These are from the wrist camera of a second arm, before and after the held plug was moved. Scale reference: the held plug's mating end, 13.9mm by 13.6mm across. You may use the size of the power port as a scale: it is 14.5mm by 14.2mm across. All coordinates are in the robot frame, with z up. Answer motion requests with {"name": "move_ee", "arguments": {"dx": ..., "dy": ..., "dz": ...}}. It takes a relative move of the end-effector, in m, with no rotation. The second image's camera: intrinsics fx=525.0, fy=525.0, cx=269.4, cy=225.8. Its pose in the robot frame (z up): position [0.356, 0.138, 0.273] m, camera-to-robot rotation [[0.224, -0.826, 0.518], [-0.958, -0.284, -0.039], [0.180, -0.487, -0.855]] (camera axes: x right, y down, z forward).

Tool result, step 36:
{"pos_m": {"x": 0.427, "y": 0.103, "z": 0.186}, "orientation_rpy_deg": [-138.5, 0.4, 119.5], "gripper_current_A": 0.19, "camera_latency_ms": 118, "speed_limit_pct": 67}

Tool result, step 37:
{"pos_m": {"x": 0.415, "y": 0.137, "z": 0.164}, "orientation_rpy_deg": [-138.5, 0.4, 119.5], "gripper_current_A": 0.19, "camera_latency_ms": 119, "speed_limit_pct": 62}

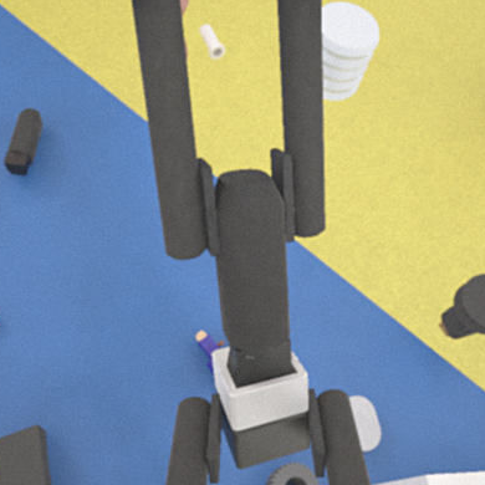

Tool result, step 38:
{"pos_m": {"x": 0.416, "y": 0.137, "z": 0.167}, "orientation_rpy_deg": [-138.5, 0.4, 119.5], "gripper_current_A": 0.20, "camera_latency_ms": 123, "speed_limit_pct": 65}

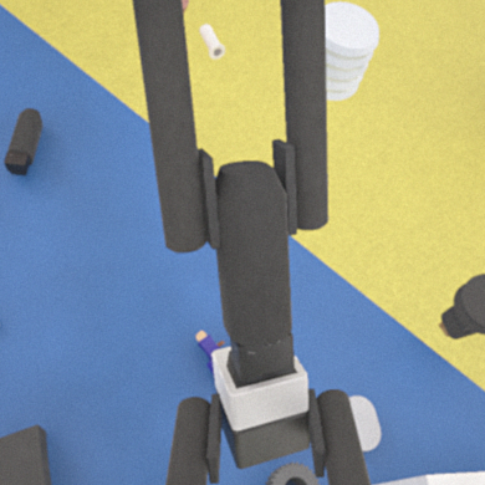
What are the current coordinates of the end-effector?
{"x": 0.416, "y": 0.137, "z": 0.167}
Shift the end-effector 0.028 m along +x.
{"name": "move_ee", "arguments": {"dx": 0.028, "dy": 0.000, "dz": 0.000}}
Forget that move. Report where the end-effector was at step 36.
{"x": 0.427, "y": 0.103, "z": 0.186}
